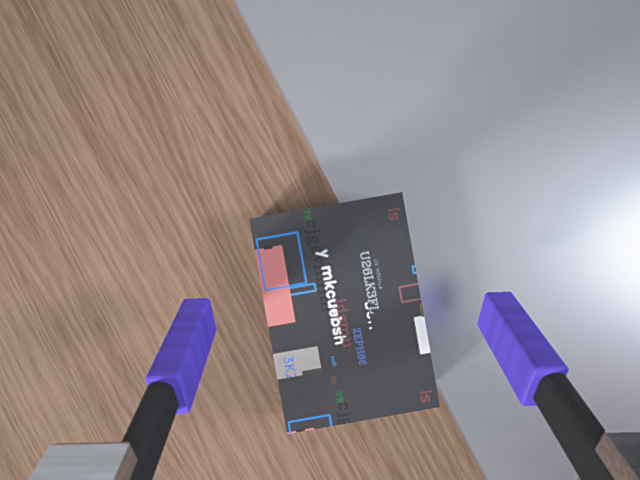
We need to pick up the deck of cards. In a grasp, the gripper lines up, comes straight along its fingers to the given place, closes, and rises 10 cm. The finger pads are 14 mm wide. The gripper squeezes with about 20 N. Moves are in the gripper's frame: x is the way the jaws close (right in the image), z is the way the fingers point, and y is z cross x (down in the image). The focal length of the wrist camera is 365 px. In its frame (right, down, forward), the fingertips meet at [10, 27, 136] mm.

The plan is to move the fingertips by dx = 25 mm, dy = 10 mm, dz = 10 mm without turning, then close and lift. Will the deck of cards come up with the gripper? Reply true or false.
false

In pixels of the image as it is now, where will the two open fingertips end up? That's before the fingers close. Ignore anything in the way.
[285, 316] and [527, 310]

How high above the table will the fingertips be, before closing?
11 mm
